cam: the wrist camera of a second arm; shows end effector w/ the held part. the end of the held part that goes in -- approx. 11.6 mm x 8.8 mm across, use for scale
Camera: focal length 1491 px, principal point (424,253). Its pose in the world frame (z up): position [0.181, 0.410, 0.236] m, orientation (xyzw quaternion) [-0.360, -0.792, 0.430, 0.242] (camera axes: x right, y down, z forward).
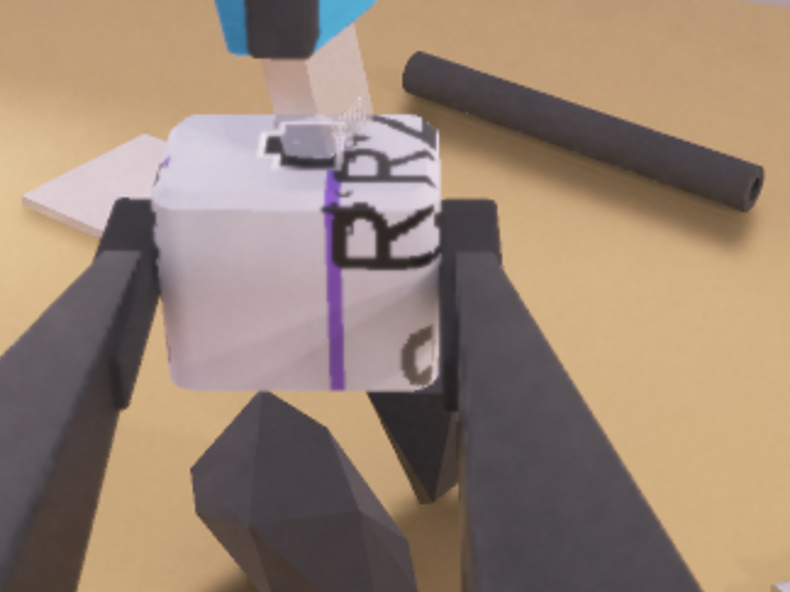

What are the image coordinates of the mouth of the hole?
(309,145)

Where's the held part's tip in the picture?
(330,137)

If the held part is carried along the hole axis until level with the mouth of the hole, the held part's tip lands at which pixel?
(331,149)

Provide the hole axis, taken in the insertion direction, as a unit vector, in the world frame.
[-0.04, 0.05, -1.00]

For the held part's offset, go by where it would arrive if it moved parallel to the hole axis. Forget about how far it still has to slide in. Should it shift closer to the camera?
No

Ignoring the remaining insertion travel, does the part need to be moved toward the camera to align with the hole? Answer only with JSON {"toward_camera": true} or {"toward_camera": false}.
{"toward_camera": false}

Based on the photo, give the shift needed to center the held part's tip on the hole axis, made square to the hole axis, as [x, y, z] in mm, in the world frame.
[0.7, -3.0, -0.2]

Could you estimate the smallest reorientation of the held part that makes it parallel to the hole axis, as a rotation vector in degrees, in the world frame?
[-9, -6, 0]

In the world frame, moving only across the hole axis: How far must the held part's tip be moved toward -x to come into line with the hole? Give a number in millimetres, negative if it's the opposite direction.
-1

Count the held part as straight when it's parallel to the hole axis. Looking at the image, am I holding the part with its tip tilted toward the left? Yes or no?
No

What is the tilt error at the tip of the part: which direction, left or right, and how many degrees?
Right, 11°

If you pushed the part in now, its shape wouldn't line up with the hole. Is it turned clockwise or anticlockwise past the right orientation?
It's turned clockwise past it.
